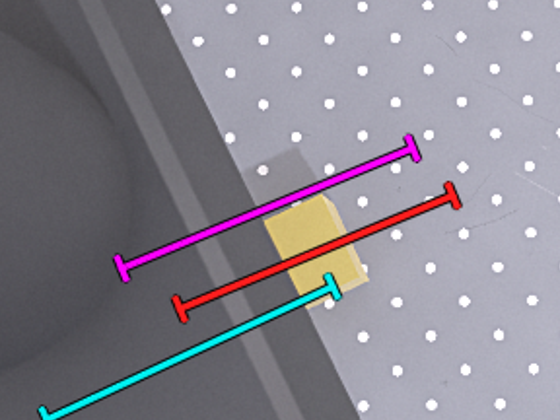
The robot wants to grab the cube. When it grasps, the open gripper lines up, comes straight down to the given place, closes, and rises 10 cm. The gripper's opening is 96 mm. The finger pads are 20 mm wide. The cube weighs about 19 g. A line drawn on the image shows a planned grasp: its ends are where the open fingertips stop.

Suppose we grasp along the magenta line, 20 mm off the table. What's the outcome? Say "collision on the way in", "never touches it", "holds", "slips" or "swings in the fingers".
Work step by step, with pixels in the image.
Open fingertips: (121, 268) and (412, 148)
Way in: clear.
The fingers overlap it by 8 mm from their tips.
Width at the pads: 27 mm
Once gripped, the pads press on it head-on.
Weight: about 19 g
Center of mass: (305, 257), 12 mm horizontally from the middle of where it's gripped
The pads can hold that.
Answer: holds
